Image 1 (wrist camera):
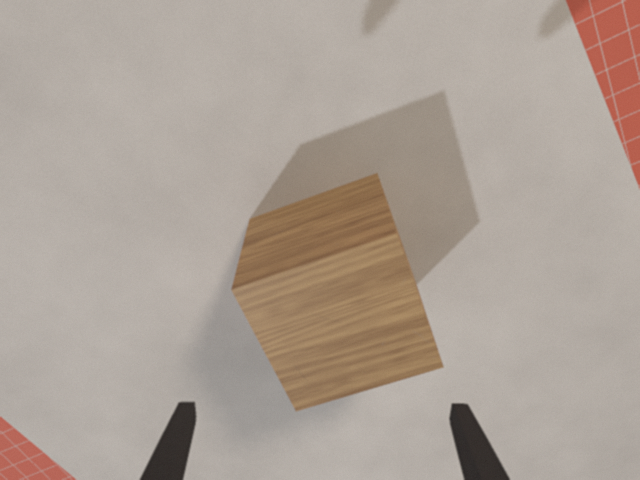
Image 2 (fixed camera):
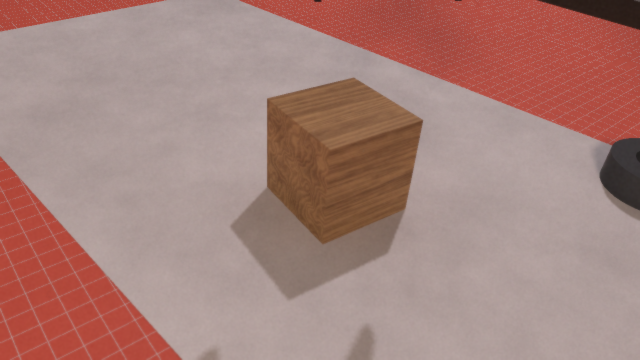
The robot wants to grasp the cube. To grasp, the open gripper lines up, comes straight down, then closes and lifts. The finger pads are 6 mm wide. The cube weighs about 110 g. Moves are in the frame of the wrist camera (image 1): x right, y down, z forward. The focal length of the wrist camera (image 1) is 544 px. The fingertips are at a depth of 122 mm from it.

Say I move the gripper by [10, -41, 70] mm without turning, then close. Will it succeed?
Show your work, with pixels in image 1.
Open fingertips: [270, 231] and [431, 233]
Their height above the table: 36 mm
Way in: clear.
The fingers overlap it by 21 mm from their tips.
They meet a corner or a slope.
That's too steep for friction to hold.
Answer: No

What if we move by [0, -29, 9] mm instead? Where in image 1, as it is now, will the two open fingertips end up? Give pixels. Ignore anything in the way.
[204, 274] and [441, 276]

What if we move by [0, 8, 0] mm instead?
[194, 442] and [448, 444]

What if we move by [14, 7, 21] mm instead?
[268, 409] and [485, 410]
